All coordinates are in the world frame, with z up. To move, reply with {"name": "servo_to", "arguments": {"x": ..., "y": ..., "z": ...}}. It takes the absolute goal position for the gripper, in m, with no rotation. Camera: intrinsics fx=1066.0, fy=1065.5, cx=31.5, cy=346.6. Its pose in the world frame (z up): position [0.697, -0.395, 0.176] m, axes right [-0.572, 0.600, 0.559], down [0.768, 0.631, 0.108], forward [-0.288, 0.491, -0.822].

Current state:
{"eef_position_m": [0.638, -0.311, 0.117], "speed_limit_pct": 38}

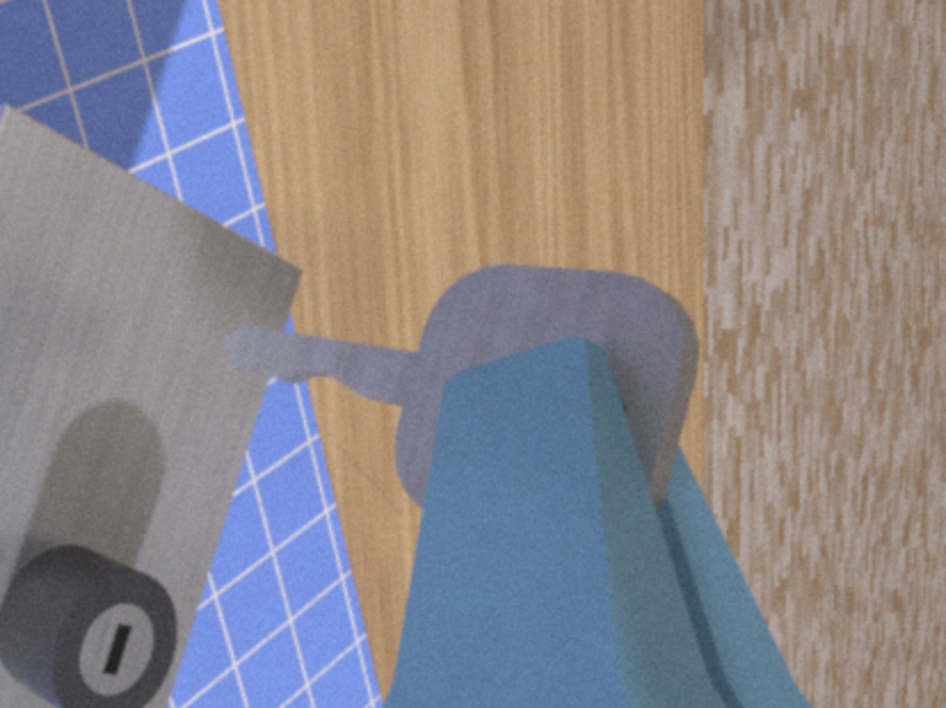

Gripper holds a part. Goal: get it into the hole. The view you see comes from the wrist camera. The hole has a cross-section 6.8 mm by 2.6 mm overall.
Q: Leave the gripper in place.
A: {"name": "servo_to", "arguments": {"x": 0.638, "y": -0.311, "z": 0.117}}

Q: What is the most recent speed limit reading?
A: 38%

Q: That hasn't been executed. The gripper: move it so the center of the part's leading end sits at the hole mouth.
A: {"name": "servo_to", "arguments": {"x": 0.678, "y": -0.297, "z": 0.116}}
